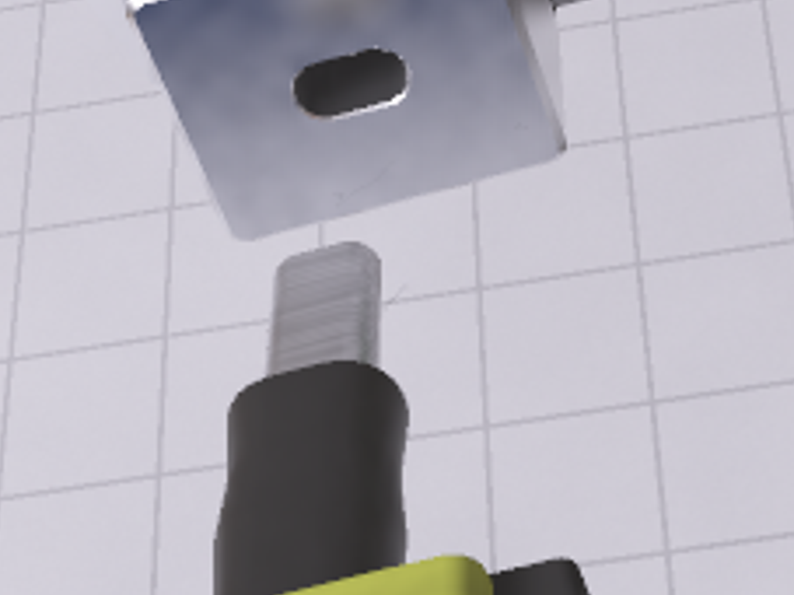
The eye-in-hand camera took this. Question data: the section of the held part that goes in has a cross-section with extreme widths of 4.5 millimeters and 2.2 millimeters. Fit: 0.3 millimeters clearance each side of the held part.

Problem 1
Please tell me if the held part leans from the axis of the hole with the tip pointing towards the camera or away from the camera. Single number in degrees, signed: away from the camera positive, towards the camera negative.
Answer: 0

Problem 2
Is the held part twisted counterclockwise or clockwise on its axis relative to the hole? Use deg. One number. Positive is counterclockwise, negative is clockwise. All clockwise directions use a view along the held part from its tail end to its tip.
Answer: 0

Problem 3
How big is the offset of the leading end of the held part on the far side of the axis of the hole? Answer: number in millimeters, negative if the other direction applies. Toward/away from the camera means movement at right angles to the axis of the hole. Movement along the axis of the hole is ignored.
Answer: 2.0

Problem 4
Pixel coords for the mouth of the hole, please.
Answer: [350, 84]

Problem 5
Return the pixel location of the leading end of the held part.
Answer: [327, 266]

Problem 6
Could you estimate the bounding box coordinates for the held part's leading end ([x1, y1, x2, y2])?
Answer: [279, 241, 375, 291]

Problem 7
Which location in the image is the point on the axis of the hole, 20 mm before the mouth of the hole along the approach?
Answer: [334, 379]

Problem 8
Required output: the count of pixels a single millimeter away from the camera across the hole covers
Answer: 19.1

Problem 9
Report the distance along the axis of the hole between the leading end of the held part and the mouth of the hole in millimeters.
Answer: 10.5 mm

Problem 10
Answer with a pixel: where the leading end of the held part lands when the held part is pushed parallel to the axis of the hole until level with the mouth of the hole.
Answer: [336, 122]

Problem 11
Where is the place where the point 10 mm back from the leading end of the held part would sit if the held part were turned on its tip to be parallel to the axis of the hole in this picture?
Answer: [317, 429]
